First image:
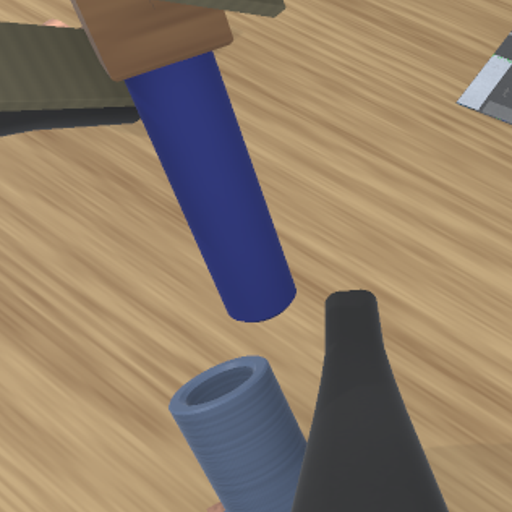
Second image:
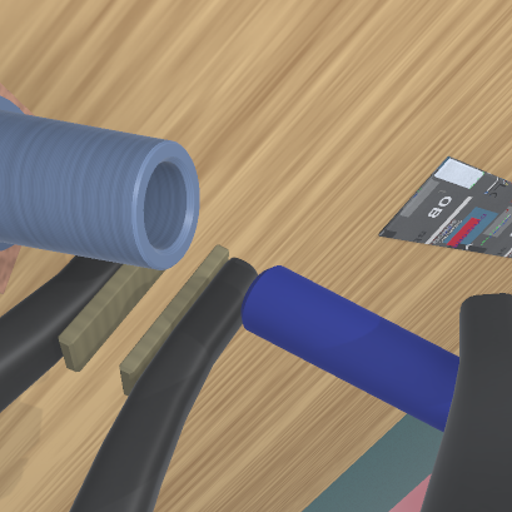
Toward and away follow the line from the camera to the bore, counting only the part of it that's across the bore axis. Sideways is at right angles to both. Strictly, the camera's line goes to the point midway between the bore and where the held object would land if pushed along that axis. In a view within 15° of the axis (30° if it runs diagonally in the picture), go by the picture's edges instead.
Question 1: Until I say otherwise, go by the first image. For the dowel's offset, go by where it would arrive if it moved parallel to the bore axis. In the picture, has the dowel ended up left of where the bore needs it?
No
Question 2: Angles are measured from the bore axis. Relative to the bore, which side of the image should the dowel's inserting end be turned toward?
Right
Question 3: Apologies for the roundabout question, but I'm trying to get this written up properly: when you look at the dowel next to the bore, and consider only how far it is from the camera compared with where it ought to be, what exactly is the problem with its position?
It's too close to the camera
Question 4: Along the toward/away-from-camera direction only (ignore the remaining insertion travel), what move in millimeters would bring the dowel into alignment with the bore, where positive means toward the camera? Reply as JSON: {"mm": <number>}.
{"mm": -6.7}
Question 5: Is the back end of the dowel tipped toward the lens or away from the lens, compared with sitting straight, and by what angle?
Toward the lens, 17°
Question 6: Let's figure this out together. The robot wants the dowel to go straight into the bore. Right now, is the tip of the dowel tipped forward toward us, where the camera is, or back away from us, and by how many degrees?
Back away from us, 17 degrees.
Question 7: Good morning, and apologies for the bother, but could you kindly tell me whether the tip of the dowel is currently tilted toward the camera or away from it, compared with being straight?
Away
